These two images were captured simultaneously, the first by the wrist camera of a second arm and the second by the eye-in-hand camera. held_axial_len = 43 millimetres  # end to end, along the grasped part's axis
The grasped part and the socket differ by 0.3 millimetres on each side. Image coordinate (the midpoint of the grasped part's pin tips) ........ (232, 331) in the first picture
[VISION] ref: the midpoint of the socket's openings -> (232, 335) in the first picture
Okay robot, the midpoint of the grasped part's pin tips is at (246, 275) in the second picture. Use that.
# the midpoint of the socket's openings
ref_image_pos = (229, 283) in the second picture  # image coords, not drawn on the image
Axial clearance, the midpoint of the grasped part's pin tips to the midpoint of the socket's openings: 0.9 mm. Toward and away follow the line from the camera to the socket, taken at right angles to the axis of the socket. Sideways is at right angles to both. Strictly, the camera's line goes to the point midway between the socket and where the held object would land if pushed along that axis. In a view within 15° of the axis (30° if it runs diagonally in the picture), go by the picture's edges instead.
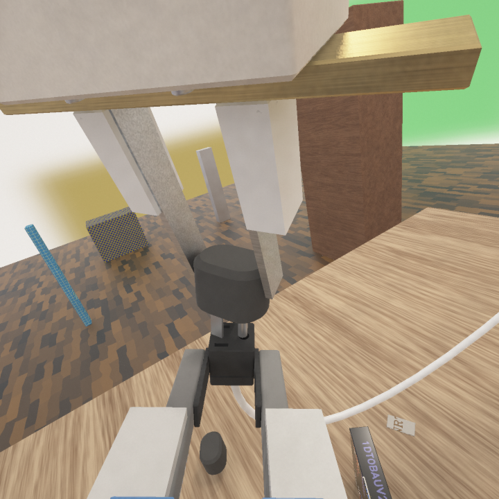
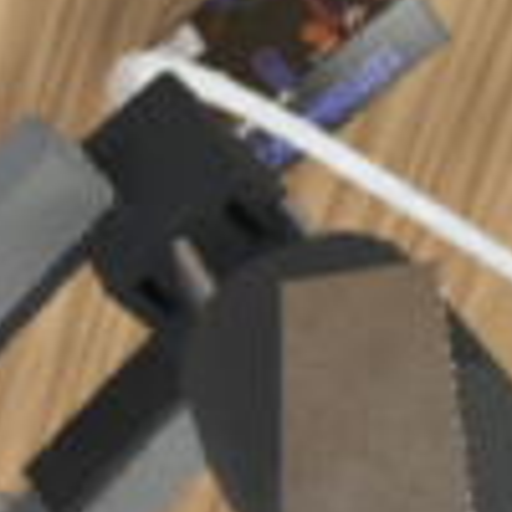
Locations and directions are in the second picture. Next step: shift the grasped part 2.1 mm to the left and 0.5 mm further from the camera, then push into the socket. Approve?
Not yet. Roll the grasped part 26 deg anticlockwise, as seen from its back end. Then make that move, and push it straight in.
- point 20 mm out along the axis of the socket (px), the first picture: (232, 303)
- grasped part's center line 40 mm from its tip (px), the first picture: (232, 262)
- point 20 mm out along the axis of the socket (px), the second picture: (297, 394)
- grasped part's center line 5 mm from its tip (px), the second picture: (263, 300)
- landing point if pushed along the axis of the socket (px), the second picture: (243, 270)
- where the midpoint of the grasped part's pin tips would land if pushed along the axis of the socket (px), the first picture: (232, 332)
